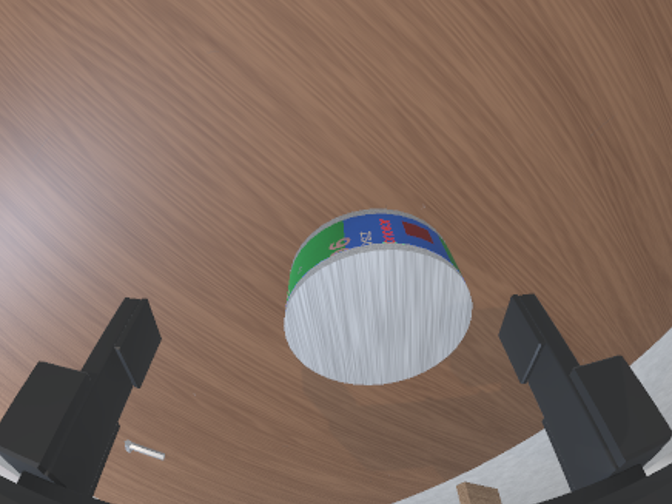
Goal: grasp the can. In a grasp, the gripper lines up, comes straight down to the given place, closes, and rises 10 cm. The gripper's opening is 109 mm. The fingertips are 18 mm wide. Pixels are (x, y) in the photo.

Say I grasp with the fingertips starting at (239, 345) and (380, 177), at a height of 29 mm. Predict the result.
It slips out as the fingers close.
